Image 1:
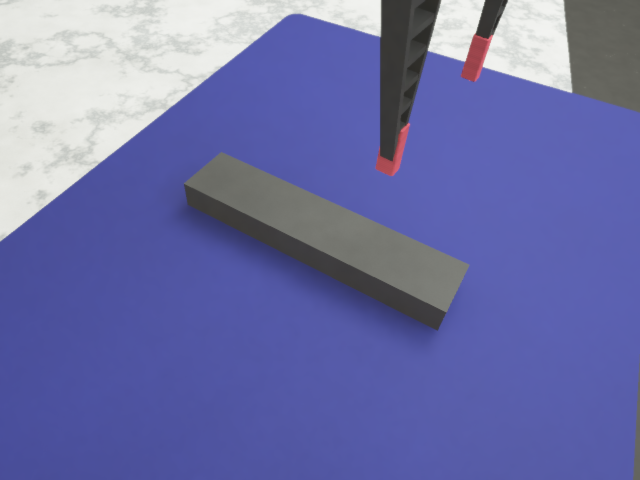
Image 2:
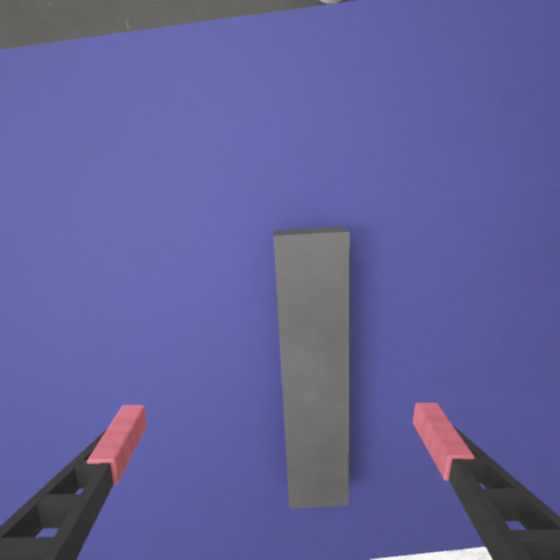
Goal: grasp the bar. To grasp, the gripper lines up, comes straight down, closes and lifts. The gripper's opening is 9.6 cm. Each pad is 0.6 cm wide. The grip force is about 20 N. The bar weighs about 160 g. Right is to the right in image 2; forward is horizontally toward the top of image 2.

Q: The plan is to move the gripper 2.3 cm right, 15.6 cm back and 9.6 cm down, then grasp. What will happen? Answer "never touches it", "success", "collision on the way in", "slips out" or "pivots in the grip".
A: never touches it

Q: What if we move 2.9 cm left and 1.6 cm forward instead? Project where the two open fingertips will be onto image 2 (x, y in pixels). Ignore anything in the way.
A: (56, 376) and (335, 374)

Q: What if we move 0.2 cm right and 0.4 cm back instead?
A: (151, 424) and (416, 422)

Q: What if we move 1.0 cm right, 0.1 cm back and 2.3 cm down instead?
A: (189, 381) and (416, 379)
